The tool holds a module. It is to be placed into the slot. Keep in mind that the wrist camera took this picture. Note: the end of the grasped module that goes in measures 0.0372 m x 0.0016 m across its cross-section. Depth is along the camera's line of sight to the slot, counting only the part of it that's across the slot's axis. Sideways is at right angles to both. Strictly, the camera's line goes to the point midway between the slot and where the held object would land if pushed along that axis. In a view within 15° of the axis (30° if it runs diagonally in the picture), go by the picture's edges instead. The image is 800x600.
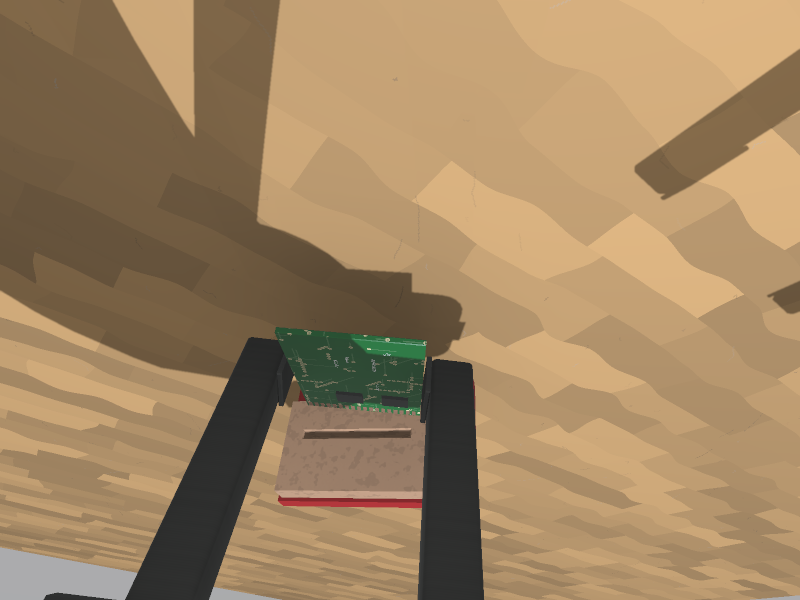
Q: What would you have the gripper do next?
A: Tilt the module's back end 5 degrees left and 13 degrees away from the camera, pivoting on its leading end. Roll it 2 degrees counterclockwise, as seen from its back end. Shift the module 6.4 mm left. Then push it straight in.
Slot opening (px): (355, 433)
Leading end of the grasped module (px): (363, 408)
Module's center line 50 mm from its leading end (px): (351, 344)
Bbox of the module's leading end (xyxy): [308, 400, 420, 416]
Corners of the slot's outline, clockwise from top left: (304, 430), (410, 429), (409, 436), (303, 437)
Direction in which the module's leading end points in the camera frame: [0.00, 0.50, 0.87]
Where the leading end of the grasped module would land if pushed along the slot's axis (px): (372, 424)
